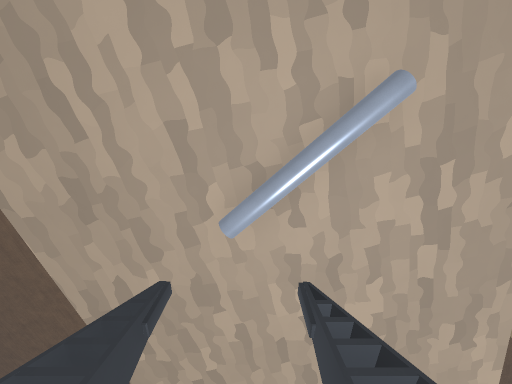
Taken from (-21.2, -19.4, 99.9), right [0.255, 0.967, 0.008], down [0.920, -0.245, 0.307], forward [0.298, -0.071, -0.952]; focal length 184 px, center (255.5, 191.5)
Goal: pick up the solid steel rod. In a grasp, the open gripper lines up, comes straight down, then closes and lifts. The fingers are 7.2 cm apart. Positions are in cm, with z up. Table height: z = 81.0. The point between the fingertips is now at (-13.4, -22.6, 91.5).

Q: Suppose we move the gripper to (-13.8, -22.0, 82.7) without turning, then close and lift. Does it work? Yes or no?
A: No
